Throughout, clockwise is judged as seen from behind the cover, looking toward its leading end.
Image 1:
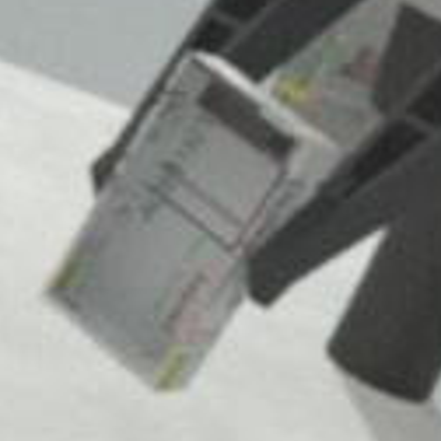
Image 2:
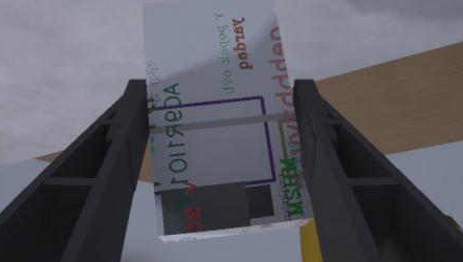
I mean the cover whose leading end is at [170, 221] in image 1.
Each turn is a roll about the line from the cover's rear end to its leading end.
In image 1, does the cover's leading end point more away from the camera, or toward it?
toward
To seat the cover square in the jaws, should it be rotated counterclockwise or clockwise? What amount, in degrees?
7° clockwise
